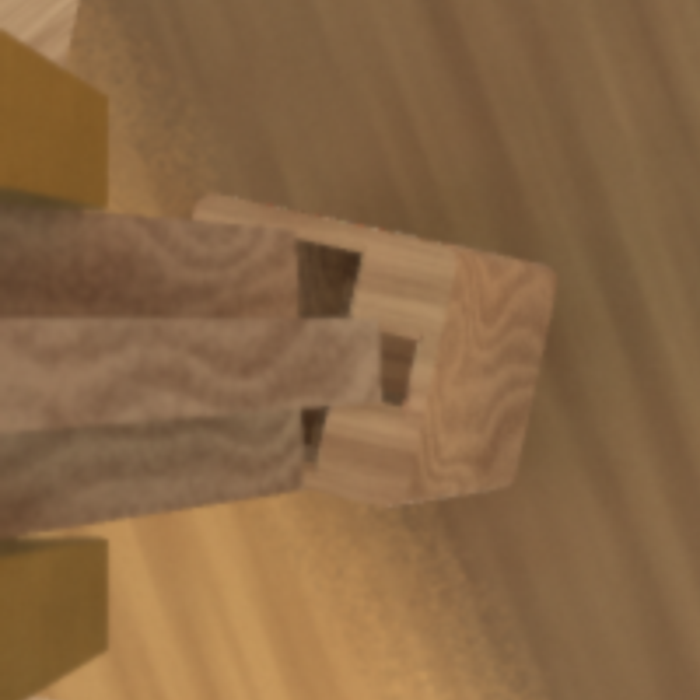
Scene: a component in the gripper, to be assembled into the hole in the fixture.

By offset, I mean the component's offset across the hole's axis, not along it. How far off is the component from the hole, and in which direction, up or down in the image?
1 mm down
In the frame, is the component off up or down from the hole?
down
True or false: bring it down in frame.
False
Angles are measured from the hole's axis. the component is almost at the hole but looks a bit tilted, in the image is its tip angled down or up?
its tip is angled up.
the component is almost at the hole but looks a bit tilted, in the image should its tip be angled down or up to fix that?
its tip should be angled down.
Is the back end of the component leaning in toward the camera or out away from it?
away
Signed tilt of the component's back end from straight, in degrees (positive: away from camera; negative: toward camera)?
+9°
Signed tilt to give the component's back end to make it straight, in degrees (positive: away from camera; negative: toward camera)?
-9°
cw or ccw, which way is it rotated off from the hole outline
ccw
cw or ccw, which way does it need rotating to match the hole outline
cw
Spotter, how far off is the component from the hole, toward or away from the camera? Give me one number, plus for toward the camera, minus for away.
+13 mm
